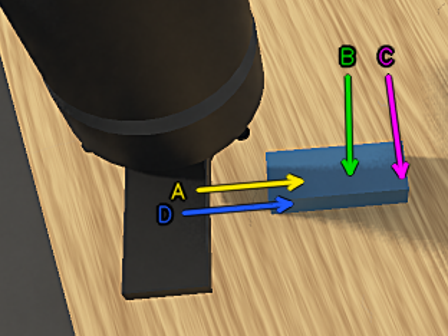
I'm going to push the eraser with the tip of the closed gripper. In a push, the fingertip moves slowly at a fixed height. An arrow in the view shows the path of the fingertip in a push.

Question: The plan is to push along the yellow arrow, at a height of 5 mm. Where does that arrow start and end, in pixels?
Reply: From (198, 190) to (300, 181)

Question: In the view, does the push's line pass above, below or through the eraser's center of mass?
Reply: Through it

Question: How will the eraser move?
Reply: It slides along with almost no turn.
